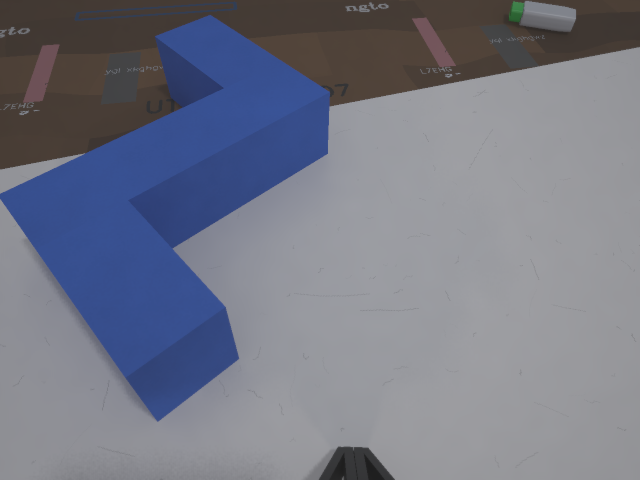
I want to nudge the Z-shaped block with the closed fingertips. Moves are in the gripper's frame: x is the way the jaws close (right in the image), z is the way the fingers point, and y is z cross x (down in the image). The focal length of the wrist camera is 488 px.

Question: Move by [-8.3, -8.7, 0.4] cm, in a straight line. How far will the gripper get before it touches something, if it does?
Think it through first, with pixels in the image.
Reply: Path of the gripper's tip: [352, 458] to [52, 128]
Height above the table: 0.5 cm to 6.1 cm
After 4.8 cm, a finger hits the Z-shaped block at [219, 317].
Answer: About 4.8 cm
